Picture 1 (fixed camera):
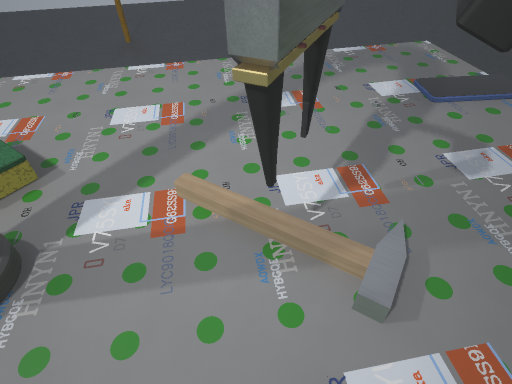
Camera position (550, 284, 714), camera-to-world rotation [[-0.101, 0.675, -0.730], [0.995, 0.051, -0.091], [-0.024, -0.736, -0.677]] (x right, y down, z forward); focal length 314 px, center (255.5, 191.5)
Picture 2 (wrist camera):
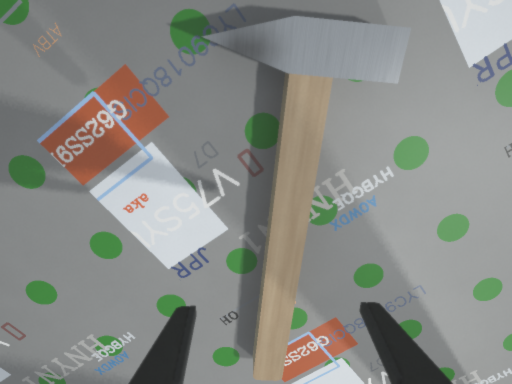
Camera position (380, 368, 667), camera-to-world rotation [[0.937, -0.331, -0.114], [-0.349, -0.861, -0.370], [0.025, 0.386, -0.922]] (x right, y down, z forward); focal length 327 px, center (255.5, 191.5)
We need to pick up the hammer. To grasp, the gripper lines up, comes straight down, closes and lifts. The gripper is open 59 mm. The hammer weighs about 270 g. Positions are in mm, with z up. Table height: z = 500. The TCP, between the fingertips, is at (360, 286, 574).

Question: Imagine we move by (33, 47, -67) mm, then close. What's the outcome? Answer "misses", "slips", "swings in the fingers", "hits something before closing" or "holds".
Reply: holds
